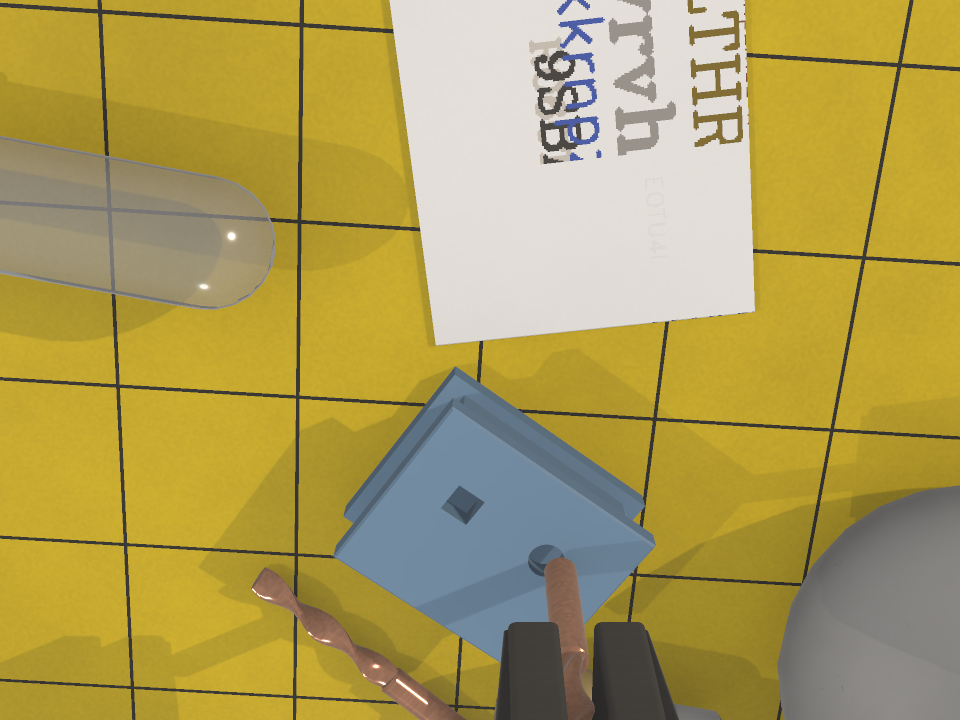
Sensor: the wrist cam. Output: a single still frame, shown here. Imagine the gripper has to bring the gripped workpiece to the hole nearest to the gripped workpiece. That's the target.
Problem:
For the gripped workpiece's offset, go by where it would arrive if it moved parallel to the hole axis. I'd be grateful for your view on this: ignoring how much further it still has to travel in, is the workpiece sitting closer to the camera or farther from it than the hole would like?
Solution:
farther

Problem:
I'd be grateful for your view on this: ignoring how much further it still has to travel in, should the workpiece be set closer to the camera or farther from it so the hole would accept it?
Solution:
closer

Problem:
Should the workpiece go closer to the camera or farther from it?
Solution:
Closer

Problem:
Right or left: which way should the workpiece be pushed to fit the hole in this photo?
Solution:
It should be pushed to the left.

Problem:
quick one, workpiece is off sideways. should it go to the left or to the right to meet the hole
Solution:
to the left

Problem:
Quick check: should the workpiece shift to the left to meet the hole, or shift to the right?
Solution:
It should shift to the left.
